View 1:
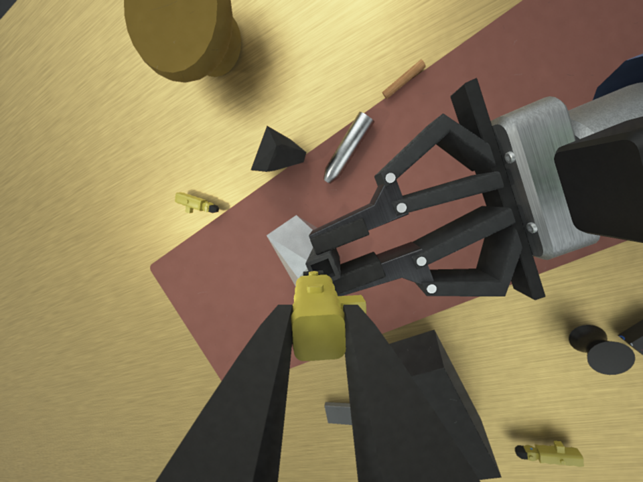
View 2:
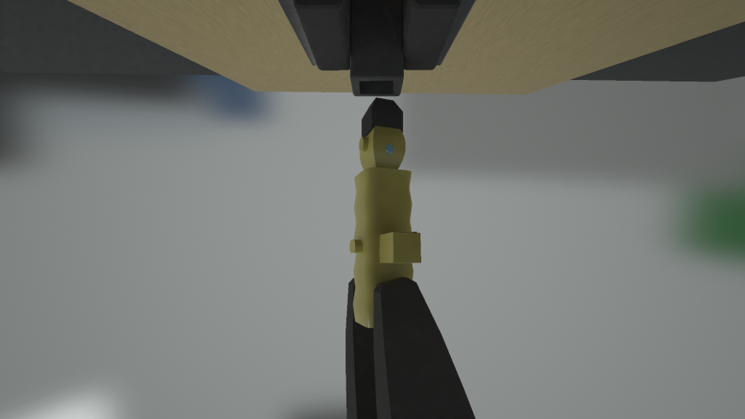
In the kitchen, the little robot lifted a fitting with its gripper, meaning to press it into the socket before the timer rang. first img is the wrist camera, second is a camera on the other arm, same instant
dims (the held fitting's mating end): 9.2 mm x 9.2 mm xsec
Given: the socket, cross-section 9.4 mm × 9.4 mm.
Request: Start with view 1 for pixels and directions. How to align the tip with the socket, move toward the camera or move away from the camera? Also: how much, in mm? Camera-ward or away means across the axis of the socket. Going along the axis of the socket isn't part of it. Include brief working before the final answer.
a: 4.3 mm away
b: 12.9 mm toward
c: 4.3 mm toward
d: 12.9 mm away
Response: View 1: tip at (313, 278), socket at (322, 270)
View 2: tip at (381, 102), socket at (376, 87)
Let g be the gap along the axis, d the offset away from view 1's camera, and s the offset to the right in view 1
s ≈ -3.6 mm
In view 1 it looks 4.6 mm out along the axis: 0.28 g + 0.96 d + 0.05 s = 4.6
In view 2 it looks 4.1 mm out along the axis: 0.93 g + 0.22 d - 0.29 s = 4.1
Solving: g = 2.3 mm, d = 4.3 mm
Final answer: c
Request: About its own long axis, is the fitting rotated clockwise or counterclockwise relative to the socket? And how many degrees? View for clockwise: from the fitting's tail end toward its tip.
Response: Clockwise, 20°
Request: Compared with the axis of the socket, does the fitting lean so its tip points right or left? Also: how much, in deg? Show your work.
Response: Tip at (313, 278)
50 mm back along its center line: (317, 320)
If it were straight, that would be at (298, 328)
The difference has a component of 16.7 px right
At about 3.32 px/mm, that's 16.7 / 3.32 = 5.0 mm
Its tail end leans asin(5.0 / 50) = 6° that way, so its tip points left
Final answer: Left, 6°
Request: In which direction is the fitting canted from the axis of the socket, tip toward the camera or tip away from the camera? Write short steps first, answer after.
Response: Tip at (313, 278)
50 mm back along its center line: (317, 320)
If it were straight, that would be at (298, 328)
The difference has a component of 11.7 px toward the camera
At about 3.09 px/mm, that's 11.7 / 3.09 = 3.8 mm
Its tail end leans asin(3.8 / 50) = 4° that way, so its tip points away from the camera
Final answer: Away
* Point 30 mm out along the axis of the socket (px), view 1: (318, 292)
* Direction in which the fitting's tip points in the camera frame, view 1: [-0.04, -0.11, 0.99]
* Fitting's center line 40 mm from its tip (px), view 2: (382, 241)
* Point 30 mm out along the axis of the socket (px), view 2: (377, 197)
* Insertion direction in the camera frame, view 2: [-0.01, -1.00, 0.04]
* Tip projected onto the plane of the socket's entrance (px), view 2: (381, 95)
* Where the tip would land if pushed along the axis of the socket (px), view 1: (313, 276)
